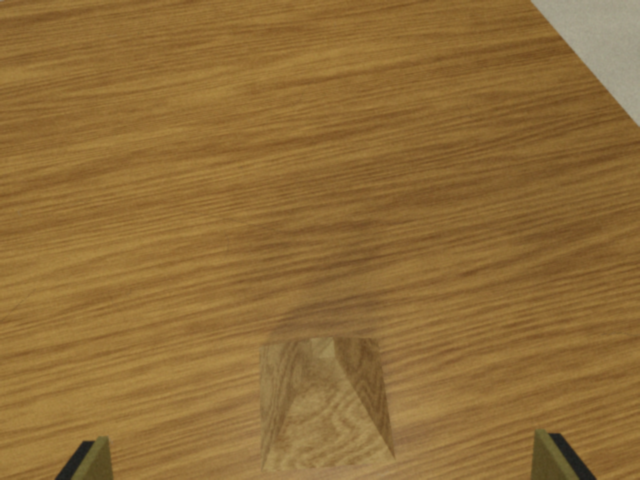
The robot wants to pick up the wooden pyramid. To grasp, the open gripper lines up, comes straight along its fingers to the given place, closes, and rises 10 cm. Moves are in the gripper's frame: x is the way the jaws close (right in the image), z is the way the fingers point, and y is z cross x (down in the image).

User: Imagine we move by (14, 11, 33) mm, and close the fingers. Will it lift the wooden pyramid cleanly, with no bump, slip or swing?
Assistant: No.

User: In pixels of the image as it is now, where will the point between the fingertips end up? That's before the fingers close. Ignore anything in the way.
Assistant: (375, 422)

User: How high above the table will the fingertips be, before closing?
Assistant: 19 mm
